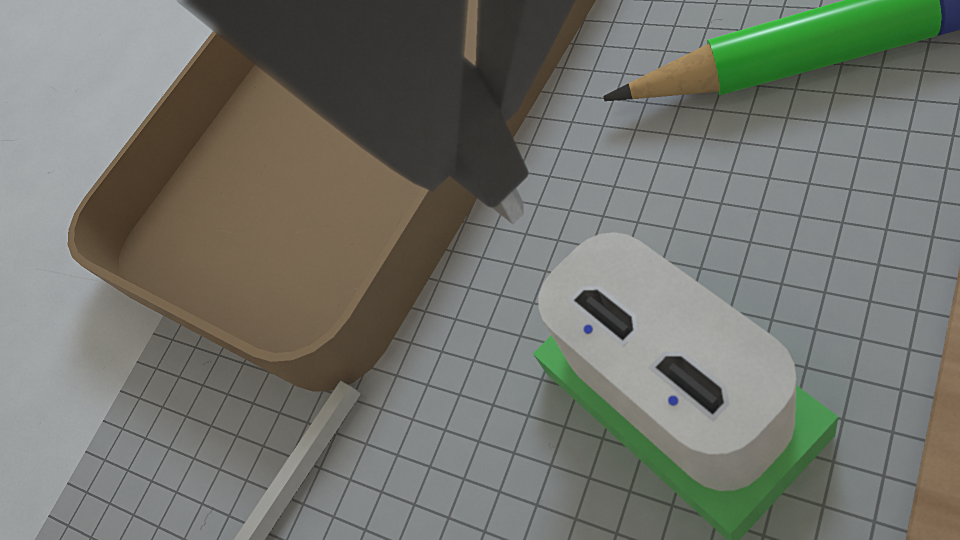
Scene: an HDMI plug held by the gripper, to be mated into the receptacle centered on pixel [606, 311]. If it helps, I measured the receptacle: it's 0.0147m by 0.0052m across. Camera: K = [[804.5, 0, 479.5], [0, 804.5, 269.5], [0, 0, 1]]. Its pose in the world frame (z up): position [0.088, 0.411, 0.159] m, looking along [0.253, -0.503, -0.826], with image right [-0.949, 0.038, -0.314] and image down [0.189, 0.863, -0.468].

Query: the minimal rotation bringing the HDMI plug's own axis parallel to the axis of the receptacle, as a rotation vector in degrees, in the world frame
[0, 0, 0]
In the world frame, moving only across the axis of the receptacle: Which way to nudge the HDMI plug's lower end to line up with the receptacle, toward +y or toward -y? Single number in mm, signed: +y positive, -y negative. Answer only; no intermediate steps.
+8.9
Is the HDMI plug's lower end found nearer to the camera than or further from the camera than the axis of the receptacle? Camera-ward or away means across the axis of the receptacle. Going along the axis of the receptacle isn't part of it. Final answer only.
Further
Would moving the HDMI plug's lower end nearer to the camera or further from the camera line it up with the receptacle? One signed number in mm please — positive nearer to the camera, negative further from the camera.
+12.2
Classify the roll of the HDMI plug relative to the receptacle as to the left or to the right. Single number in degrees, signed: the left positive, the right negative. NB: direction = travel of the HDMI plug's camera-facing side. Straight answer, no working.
0
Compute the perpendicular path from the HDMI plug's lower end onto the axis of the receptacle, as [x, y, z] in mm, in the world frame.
[-12.5, 8.9, 0.0]
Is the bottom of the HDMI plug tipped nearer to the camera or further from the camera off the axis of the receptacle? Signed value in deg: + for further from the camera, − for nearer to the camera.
0
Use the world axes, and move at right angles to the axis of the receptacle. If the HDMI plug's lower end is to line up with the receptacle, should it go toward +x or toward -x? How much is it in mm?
-x, 12.5 mm
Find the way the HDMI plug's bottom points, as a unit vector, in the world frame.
[0.00, 0.00, -1.00]
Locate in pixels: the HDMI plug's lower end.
[497, 197]
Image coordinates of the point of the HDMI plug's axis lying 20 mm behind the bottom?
[461, 131]
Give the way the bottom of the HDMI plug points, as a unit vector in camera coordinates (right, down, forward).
[0.31, 0.47, 0.83]
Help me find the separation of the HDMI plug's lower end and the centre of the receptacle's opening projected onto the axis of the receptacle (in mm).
36.2 mm
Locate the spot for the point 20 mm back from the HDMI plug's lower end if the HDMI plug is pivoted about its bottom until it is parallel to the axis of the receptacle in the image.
[461, 131]
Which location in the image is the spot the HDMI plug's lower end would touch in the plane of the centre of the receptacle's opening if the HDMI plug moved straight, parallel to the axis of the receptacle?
[545, 286]
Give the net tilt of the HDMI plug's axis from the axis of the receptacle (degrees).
0 deg
